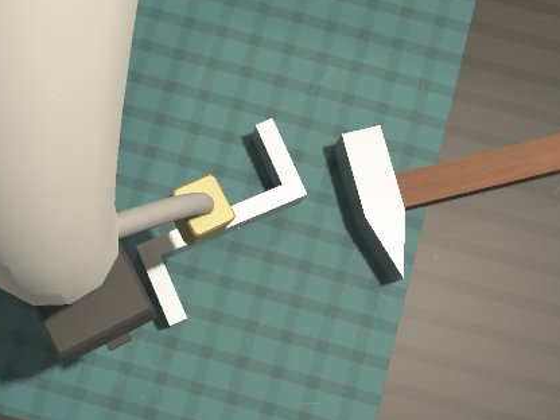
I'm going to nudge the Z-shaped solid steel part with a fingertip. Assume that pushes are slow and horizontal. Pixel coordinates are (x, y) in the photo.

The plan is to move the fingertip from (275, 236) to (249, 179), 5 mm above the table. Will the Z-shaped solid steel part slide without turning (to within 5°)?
No

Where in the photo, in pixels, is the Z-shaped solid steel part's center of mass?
(220, 223)

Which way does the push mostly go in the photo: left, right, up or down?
up
